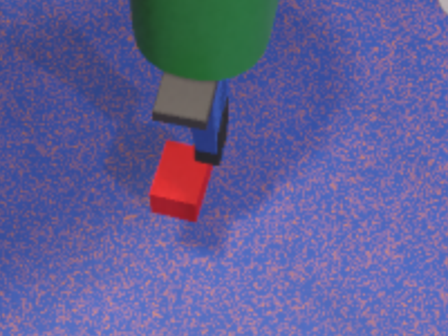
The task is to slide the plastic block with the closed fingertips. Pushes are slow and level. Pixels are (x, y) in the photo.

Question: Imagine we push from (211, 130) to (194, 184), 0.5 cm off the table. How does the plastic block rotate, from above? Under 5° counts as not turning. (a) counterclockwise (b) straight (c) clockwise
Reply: c

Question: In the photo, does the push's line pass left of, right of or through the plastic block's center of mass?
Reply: Right of it

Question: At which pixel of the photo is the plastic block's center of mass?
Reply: (181, 181)

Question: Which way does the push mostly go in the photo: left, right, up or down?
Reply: down
